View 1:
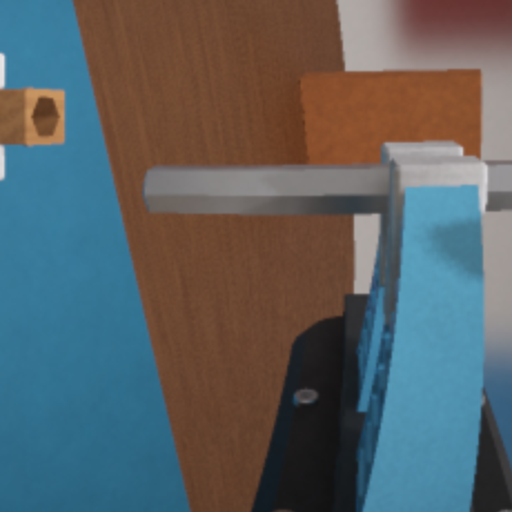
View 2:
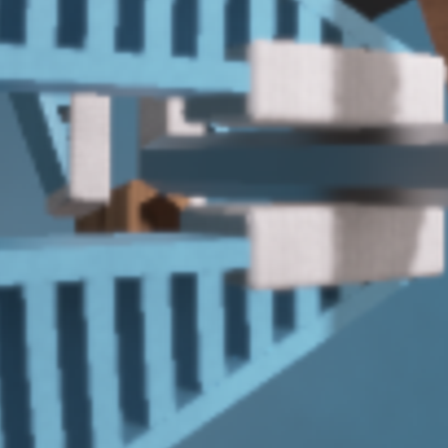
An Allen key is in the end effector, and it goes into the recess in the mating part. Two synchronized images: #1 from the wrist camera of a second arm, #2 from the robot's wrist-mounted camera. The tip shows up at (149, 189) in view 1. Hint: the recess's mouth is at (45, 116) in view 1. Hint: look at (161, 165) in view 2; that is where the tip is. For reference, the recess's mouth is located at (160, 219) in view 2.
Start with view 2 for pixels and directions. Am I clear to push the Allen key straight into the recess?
Not yet. Swing the Allen key's back end 10° up in the image, pivoting on its tip. Twist it 6° clockwise, as seen from its back end. Move the Allen key 7 mm down in the image and 9 mm away from the camera. Then slide it straight in.
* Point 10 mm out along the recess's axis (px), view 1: (93, 117)
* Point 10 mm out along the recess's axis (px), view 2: (192, 210)
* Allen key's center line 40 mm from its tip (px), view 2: (362, 165)
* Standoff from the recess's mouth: 22 mm
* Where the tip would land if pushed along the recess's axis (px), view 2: (92, 193)
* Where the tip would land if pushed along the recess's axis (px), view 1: (35, 179)
